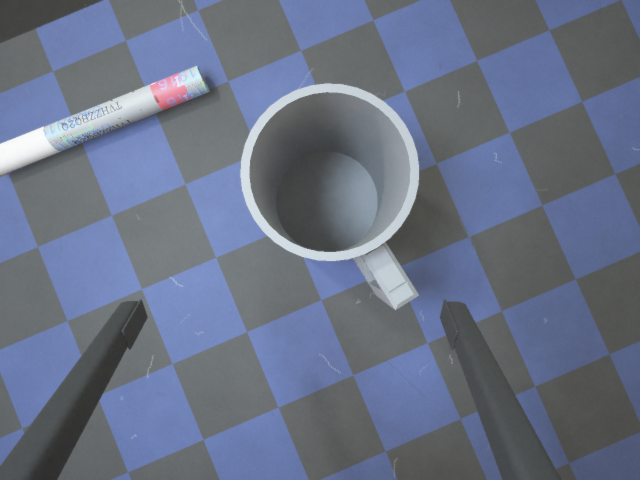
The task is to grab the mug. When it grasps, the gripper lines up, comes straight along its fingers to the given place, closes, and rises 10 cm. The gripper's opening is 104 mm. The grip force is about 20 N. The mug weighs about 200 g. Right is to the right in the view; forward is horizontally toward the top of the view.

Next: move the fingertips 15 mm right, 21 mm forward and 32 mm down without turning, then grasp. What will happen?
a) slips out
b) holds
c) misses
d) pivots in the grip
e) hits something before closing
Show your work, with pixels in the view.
Open fingertips: (213, 248) and (452, 248)
Their height above the table: 77 mm
Way in: clear.
The fingers overlap it by 15 mm from their tips.
Width at the pads: 50 mm
Once gripped, the pads press on it head-on.
Weight: about 200 g
Center of mass: (334, 202)
The pads can hold that.
Answer: b
